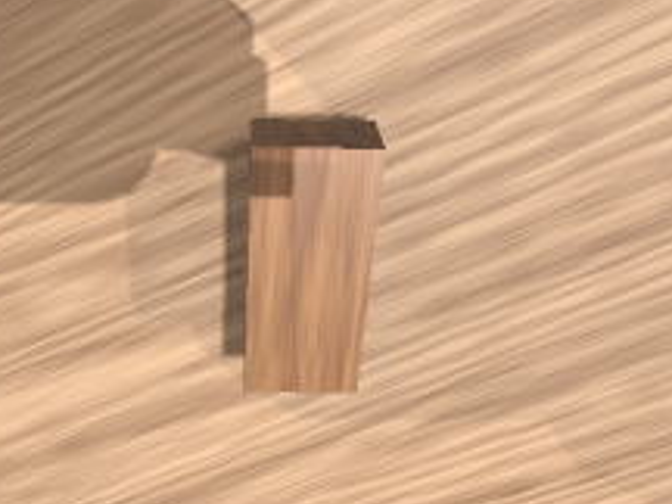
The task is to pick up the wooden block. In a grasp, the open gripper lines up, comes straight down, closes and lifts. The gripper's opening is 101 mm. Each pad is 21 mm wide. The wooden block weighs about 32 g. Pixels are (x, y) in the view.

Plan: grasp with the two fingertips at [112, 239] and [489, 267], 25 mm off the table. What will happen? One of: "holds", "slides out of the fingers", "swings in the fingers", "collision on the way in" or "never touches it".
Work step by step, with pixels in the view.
Way in: clear.
Between the pads: nothing. They close 4 mm short of it.
Answer: never touches it
